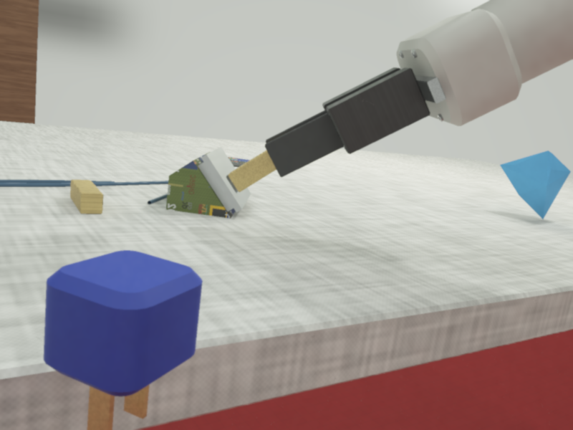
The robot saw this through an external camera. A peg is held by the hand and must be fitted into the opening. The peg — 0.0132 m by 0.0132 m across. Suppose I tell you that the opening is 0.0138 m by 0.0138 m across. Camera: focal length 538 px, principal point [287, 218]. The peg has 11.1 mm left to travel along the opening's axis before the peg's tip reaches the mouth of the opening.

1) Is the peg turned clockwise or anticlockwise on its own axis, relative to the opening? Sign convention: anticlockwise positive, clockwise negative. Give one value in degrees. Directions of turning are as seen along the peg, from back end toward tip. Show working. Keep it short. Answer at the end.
Across its tip, its midline runs from [229, 174] to [239, 190]
Matched to the opening, that would run from [229, 174] to [239, 190]
So it's rolled about 0°
=> 0
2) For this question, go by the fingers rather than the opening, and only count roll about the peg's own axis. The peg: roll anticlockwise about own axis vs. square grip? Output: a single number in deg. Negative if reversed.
-5
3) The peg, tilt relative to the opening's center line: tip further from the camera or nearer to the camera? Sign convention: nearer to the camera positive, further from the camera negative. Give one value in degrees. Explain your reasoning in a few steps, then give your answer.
If it were straight, the peg would be seen about 79° from end-on
It's seen about 79° from end-on
Its back end leans 79 - 79 = 0°
=> 0
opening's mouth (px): [232, 183]
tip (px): [234, 182]
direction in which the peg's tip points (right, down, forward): [-0.85, 0.51, 0.14]
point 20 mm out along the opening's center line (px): [255, 169]
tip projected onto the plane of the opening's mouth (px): [220, 191]
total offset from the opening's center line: 48.7 mm
